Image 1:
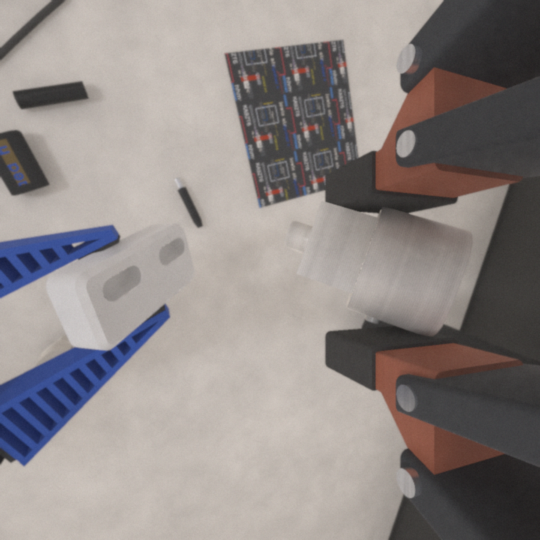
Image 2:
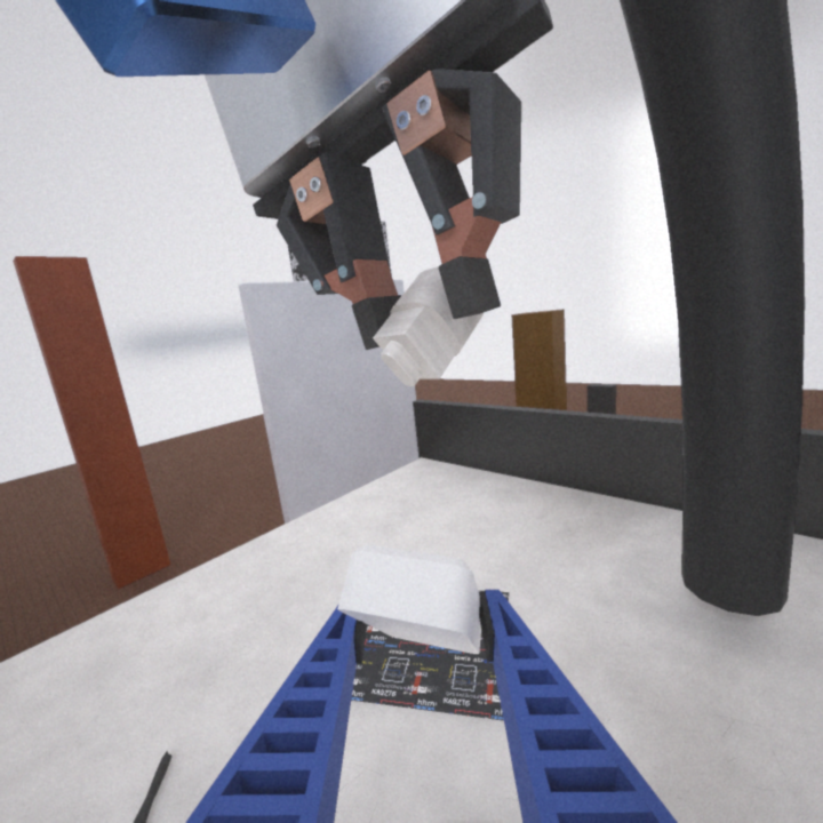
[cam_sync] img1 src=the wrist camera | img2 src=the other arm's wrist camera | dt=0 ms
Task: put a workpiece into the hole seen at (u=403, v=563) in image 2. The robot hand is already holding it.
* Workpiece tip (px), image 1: (292, 235)
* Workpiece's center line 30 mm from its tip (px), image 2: (435, 317)
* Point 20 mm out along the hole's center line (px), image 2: (416, 498)
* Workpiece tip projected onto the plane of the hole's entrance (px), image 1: (108, 242)
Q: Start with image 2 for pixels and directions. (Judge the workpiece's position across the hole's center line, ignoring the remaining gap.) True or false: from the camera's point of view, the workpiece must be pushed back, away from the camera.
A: False
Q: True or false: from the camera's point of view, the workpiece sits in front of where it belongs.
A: False
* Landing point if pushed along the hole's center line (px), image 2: (348, 554)
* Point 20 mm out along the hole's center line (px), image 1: (167, 283)
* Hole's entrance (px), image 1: (124, 282)
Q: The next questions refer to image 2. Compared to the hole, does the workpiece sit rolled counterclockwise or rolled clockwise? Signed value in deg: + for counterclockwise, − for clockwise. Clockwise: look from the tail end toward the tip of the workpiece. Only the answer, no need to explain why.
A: -27.8
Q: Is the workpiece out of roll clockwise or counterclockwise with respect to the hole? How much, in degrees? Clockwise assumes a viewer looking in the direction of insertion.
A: Clockwise, 27.8°
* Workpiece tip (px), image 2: (397, 370)
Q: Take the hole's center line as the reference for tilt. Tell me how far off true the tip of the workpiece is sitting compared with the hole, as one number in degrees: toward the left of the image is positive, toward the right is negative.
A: 18.7°
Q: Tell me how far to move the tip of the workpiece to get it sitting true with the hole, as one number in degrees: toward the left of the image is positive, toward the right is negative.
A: -18.7°
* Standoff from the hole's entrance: 70 mm
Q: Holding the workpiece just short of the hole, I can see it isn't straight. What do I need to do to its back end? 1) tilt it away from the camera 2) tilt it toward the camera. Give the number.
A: 1
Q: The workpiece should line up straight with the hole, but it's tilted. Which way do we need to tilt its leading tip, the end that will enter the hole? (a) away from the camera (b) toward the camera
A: b
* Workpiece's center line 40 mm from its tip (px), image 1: (431, 281)
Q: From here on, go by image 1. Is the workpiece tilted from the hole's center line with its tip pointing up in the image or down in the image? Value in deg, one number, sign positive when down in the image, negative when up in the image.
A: -19.1
